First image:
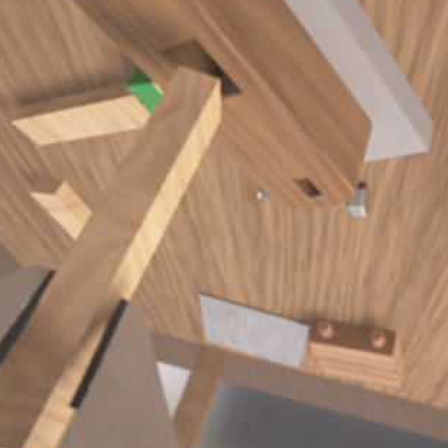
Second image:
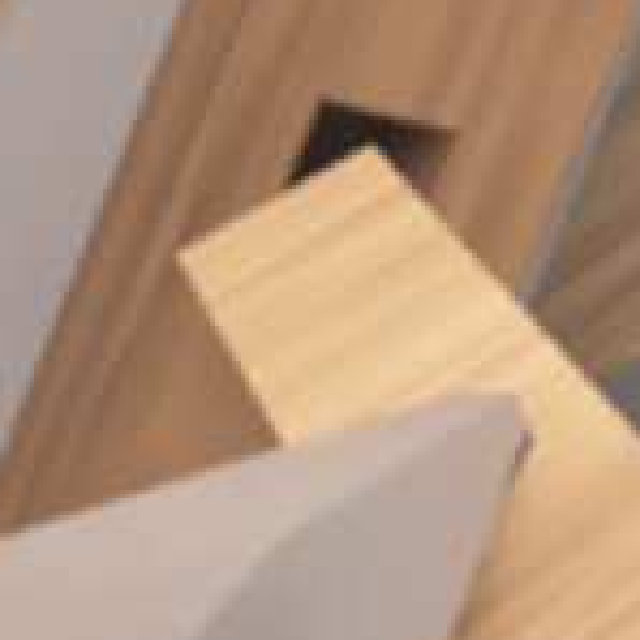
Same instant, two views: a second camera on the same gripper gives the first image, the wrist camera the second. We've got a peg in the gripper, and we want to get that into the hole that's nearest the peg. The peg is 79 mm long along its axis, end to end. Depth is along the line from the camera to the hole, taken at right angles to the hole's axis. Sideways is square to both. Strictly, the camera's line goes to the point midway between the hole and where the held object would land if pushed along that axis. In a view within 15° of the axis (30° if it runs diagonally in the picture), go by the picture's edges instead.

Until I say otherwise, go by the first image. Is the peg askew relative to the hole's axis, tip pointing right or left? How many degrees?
0 degrees

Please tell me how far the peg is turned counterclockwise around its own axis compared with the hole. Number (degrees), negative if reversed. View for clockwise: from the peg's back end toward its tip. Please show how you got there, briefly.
Across its tip, its midline runs from [182, 87] to [220, 100]
Matched to the hole, that would run from [187, 97] to [215, 90]
So it's rolled about 42° clockwise
=> -42

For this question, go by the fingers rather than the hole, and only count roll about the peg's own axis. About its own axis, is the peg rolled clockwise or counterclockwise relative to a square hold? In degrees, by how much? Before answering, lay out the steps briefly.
Across its tip, its midline runs from [182, 87] to [220, 100]
Square in the fingers, that would run from [182, 84] to [219, 103]
So it's rolled about 17° counterclockwise
=> counterclockwise, 17 degrees

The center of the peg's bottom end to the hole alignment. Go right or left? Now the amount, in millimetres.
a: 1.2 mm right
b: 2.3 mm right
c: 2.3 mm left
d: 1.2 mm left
c

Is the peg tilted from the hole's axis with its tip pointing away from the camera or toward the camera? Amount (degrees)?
toward, 4 degrees

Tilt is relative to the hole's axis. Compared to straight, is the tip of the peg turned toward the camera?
Yes

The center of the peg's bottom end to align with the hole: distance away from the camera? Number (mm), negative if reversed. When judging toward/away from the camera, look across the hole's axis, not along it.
4.8

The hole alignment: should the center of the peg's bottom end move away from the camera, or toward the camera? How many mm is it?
away, 4.8 mm
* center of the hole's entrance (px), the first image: [201, 72]
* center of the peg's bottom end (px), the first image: [201, 93]
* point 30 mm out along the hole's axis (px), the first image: [151, 163]
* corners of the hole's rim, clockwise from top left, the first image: [161, 51], [194, 39], [241, 92], [208, 101]
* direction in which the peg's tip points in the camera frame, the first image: [0.27, -0.79, 0.55]
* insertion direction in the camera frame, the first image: [0.23, -0.76, 0.61]
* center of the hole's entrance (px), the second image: [354, 212]
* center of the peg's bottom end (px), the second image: [308, 242]
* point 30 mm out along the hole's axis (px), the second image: [427, 344]
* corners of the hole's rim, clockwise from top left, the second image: [322, 102], [458, 135], [384, 317], [244, 293]
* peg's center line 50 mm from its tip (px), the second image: [503, 508]
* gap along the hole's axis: 9.8 mm
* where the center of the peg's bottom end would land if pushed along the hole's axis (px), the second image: [289, 203]
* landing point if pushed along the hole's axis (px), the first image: [215, 66]

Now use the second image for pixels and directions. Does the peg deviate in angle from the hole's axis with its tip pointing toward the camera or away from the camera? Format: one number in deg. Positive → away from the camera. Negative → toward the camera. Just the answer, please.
-1

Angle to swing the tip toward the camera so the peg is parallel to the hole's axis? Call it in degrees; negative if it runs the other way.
-1
